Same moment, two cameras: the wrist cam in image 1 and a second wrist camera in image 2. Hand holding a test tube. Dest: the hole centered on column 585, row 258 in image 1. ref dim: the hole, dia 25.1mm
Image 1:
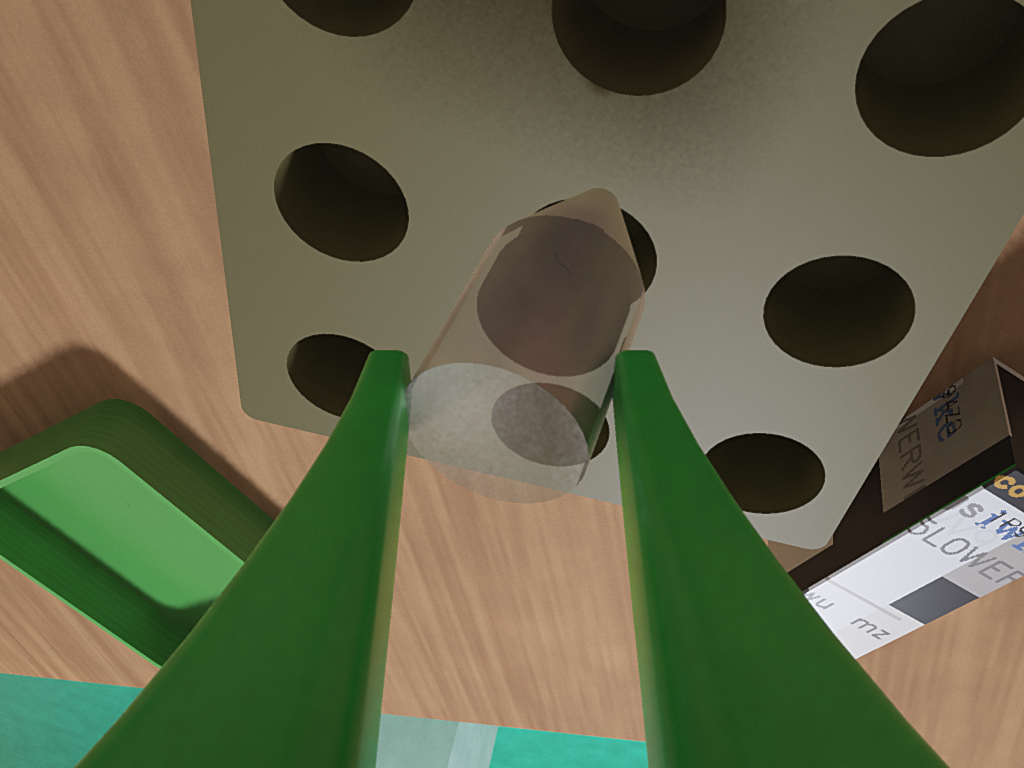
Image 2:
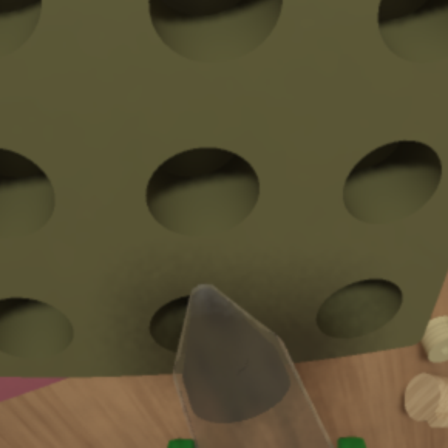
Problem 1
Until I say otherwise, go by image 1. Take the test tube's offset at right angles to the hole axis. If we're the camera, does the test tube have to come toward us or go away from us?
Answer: away from us
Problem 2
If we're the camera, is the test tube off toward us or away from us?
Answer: toward us
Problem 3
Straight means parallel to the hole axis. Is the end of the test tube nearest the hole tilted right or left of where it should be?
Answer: right
